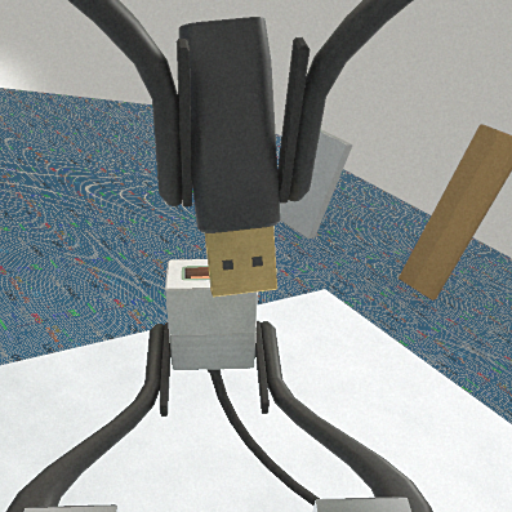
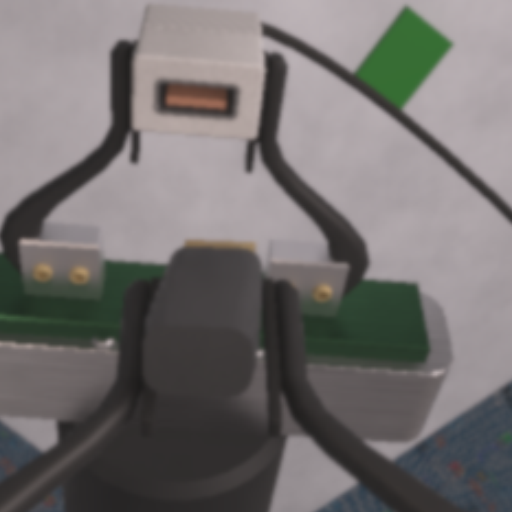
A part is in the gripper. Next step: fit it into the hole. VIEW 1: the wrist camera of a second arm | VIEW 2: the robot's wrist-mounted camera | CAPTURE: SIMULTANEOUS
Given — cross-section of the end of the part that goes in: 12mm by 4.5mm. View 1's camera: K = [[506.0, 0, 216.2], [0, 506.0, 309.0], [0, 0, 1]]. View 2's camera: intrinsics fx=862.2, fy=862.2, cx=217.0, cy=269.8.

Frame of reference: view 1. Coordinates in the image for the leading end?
(243, 290)

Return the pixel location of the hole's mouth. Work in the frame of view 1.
(211, 272)

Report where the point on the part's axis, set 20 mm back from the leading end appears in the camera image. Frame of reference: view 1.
(234, 179)

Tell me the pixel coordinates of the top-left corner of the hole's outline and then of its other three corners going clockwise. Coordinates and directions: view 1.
(184, 267), (237, 266), (238, 277), (184, 279)

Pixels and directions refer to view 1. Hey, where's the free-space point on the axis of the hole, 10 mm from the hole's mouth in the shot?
(210, 234)

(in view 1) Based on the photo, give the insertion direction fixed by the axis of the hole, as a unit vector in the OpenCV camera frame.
[0.01, 0.81, 0.58]

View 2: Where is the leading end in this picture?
(220, 253)

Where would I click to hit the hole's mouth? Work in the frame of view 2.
(196, 99)

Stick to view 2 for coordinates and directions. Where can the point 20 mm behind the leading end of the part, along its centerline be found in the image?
(211, 294)

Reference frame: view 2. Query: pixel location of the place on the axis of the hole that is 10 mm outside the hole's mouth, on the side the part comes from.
(194, 127)

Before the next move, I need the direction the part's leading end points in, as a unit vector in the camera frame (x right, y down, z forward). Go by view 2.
[0.07, -0.32, 0.95]

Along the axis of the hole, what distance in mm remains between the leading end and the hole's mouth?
10.1 mm

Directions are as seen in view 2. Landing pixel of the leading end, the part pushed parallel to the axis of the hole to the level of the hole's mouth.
(221, 220)

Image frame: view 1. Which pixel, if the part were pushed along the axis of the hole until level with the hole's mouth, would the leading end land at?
(242, 333)

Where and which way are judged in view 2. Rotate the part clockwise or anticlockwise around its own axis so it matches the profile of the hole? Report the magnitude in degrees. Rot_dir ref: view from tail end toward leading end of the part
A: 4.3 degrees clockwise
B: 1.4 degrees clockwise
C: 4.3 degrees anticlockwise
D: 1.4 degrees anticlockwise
A

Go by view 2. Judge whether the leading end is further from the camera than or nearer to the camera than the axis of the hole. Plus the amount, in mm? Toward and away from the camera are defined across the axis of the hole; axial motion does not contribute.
23.1 mm further

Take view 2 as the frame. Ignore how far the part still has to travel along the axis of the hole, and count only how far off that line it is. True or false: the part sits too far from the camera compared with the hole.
True

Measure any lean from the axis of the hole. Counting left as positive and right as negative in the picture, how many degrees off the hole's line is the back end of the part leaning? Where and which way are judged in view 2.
3.8°

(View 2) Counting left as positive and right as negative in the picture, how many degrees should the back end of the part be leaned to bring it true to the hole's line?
-3.8°

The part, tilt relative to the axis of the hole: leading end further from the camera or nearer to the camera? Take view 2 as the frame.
further

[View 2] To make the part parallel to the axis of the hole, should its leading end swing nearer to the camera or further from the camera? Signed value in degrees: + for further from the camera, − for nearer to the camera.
-17.0

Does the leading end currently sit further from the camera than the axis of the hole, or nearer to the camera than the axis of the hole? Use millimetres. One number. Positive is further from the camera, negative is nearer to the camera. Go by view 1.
-22.6

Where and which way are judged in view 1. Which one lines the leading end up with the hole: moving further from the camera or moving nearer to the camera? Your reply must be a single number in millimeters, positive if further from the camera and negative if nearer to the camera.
+22.6

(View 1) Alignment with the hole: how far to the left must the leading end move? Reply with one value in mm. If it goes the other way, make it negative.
+6.7
